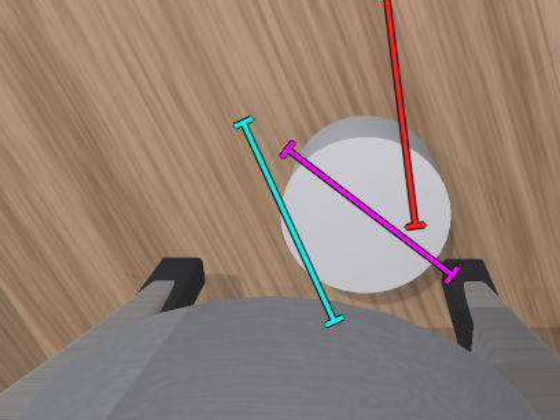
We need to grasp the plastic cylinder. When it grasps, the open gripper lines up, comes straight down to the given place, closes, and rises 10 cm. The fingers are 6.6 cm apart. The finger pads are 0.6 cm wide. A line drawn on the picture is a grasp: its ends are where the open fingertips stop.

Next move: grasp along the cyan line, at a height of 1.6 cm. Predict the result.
A finger catches its edge, and pushes it aside.
